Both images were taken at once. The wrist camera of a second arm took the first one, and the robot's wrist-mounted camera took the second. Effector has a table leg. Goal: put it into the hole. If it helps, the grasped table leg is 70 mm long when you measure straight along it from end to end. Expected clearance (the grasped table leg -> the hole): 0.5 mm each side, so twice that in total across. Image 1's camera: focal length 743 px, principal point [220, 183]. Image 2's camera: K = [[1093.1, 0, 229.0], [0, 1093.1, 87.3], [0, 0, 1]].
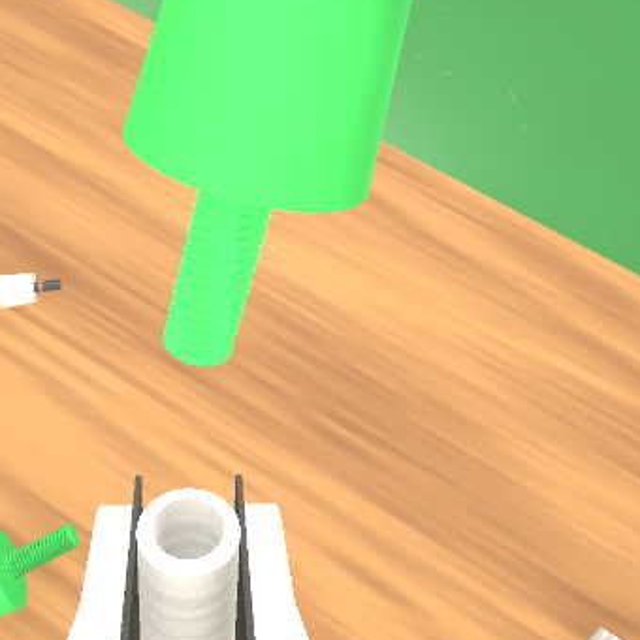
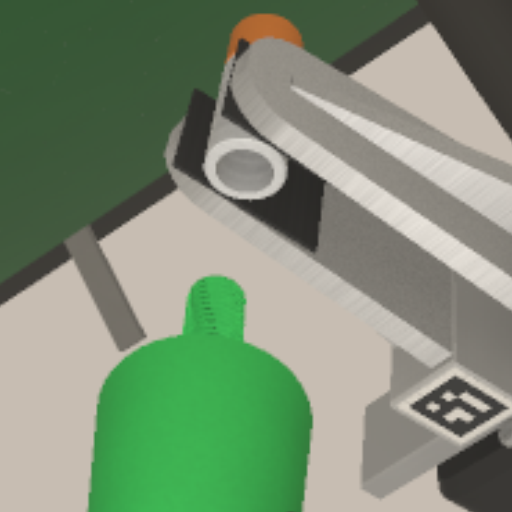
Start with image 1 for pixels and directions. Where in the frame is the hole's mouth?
[188, 527]

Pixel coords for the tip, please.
[196, 346]

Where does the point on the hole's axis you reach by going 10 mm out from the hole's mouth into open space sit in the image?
[189, 468]

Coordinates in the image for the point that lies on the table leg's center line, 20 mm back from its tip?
[239, 183]

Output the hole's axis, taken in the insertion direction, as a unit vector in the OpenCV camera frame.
[-0.02, 0.90, 0.43]

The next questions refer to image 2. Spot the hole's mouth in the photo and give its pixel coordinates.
[244, 171]

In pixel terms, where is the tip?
[216, 297]

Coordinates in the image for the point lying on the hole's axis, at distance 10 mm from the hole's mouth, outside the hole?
[237, 217]

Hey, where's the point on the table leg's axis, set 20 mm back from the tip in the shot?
[206, 401]

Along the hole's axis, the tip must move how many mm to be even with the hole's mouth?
27 mm

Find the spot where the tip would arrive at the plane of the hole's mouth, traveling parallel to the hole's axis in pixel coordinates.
[240, 164]

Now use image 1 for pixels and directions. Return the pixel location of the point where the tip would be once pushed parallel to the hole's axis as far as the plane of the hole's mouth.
[194, 518]

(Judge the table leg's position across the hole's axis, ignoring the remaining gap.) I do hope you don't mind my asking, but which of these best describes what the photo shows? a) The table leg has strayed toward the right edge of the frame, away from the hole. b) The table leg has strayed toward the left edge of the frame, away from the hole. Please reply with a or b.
a

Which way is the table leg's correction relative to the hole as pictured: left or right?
Left

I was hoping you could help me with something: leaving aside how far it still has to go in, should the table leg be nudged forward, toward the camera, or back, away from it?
forward

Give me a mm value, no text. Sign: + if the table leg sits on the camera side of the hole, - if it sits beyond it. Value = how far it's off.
-1

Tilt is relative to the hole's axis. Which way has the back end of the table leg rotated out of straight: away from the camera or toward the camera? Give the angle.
Away from the camera, 4°

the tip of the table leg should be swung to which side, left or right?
right

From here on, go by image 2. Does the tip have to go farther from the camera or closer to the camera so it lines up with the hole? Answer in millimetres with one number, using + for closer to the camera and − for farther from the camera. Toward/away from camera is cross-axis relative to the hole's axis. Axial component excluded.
-1

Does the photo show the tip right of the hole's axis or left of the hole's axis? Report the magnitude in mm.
1 mm left

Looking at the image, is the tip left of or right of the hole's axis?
left
